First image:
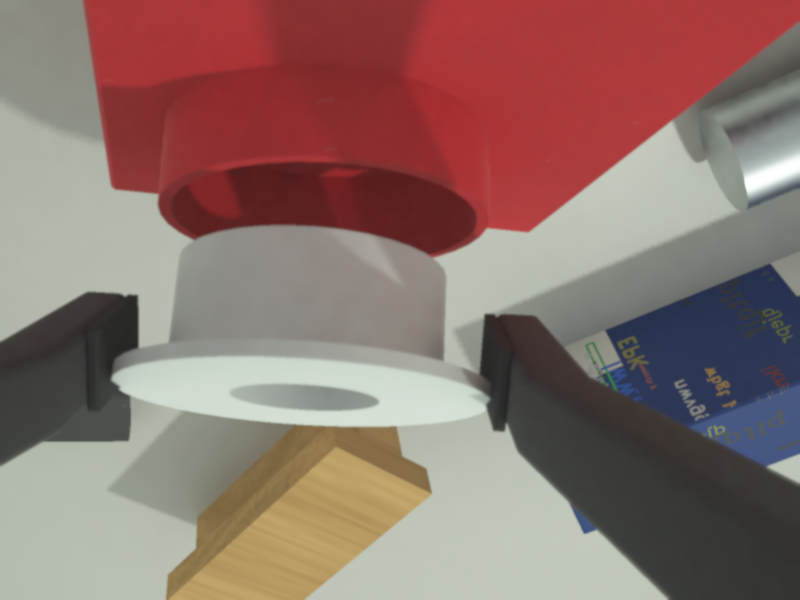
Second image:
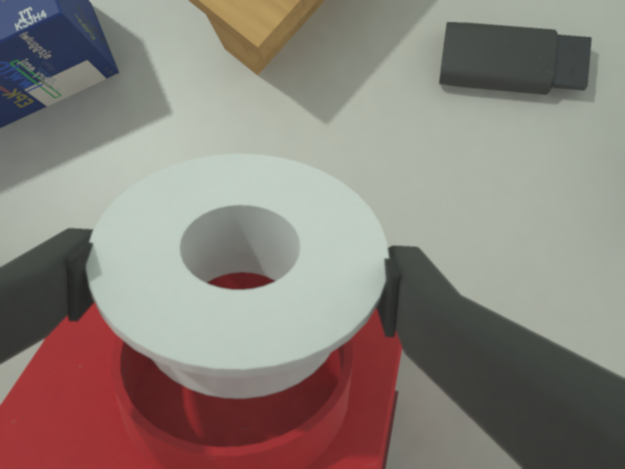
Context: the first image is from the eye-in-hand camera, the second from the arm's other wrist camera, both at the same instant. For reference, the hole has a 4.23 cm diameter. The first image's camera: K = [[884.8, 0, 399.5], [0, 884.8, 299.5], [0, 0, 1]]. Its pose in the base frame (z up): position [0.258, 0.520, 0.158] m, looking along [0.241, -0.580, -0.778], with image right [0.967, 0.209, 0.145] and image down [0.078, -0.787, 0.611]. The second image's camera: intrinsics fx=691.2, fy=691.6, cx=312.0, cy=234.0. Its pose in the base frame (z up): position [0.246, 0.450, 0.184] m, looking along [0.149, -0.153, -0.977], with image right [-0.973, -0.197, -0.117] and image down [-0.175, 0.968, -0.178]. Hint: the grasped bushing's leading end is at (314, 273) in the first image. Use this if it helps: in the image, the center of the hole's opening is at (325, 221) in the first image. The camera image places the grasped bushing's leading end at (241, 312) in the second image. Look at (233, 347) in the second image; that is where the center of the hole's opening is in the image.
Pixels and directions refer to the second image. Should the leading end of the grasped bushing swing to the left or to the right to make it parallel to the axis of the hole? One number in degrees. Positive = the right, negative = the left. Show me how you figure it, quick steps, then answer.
Leading end at (241, 312)
10 mm back along its center line: (241, 275)
If it were straight, that would be at (239, 274)
The difference has a component of 1.2 px to the right
At about 5.66 px/mm, that's 1.2 / 5.66 = 0.2 mm
Its tail end leans asin(0.2 / 10) = 1° that way, so its leading end points to the left
=> 1
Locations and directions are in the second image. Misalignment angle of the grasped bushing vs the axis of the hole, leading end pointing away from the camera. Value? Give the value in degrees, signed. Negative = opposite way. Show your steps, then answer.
Leading end at (241, 312)
10 mm back along its center line: (241, 275)
If it were straight, that would be at (239, 274)
The difference has a component of 1.7 px nearer to the camera
At about 4.0 px/mm, that's 1.7 / 4.0 = 0.4 mm
Its tail end leans asin(0.4 / 10) = 2° that way, so its leading end points further from the camera
=> 2
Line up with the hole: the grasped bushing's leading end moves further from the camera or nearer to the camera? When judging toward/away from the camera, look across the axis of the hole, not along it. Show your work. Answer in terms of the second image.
The second image: leading end at (241, 312), hole at (233, 347)
The first image: leading end at (314, 273), hole at (325, 221)
Let g be the gap along the axis, d the offset away from the second image's camera, and s the offset to the right in the second image
s ≈ 1.9 mm
In the second image it looks 6.5 mm out along the axis: 0.63 g + 0.78 d - 0.01 s = 6.5
In the first image it looks 7.4 mm out along the axis: 0.95 g + 0.32 d + 0.06 s = 7.4
Solving: g = 6.7 mm, d = 3.0 mm
=> nearer
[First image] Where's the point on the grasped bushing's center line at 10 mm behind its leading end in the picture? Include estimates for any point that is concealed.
(309, 342)
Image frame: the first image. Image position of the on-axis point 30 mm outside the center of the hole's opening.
(317, 437)
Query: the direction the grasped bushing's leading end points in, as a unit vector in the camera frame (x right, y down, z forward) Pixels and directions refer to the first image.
[0.04, -0.96, 0.28]
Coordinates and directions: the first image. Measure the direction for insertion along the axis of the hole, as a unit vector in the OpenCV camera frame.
[0.02, -0.97, 0.24]
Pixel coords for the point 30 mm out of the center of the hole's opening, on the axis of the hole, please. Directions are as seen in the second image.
(225, 229)
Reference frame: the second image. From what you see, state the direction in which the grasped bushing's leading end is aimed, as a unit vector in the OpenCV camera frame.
[-0.06, 0.72, 0.69]
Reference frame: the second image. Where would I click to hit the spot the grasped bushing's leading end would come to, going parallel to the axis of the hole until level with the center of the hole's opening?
(243, 335)
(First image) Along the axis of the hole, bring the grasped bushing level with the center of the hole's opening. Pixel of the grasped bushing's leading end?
(316, 228)
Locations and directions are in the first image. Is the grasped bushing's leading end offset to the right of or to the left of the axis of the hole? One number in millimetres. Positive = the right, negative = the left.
-1.3
